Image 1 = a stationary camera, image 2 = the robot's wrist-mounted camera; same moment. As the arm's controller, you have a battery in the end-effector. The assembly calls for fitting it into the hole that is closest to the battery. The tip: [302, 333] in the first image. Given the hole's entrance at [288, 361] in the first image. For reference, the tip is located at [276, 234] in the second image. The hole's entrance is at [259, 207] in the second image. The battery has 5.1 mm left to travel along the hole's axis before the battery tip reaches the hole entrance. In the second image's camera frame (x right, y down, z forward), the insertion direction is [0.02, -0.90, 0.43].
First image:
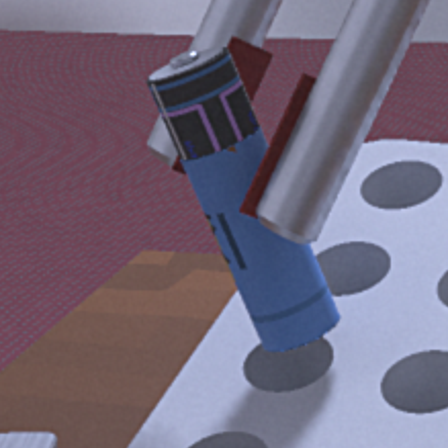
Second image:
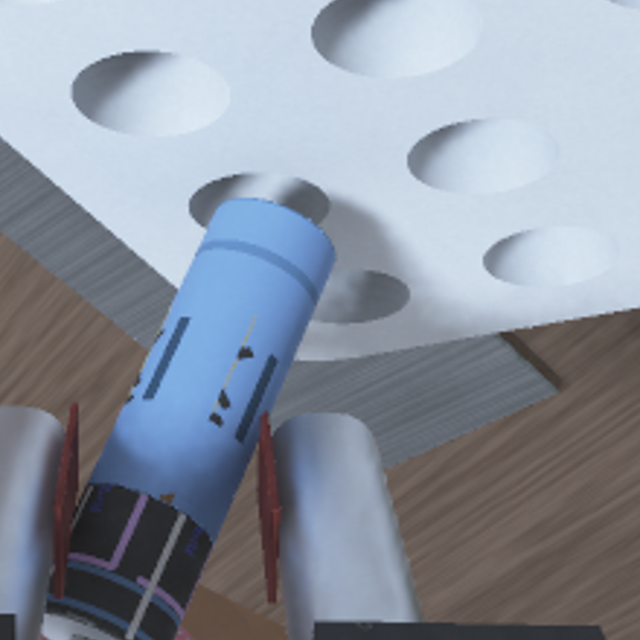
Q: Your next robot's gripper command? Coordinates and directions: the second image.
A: Tilt the battery's tail end 22° to the right and 4° away from the viewer, pivoting on its tip. Move the battery 2 mm to the left and 3 mm away from the viewer. Then guide it straight in.
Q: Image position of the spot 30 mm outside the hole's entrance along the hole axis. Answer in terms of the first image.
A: [250, 222]
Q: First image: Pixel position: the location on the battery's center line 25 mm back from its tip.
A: [246, 202]
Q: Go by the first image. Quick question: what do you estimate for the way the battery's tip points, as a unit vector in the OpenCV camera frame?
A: [0.35, 0.87, 0.35]
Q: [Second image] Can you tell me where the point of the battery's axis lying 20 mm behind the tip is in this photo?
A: [207, 386]
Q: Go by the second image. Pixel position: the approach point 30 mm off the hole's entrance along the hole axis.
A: [260, 457]
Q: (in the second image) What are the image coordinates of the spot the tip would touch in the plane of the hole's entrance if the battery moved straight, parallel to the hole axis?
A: [275, 194]
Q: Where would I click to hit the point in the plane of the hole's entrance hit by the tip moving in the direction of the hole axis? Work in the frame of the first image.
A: [308, 355]
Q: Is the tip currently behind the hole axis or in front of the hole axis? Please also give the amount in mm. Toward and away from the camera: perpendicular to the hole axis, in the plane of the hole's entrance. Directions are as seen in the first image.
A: 0 mm
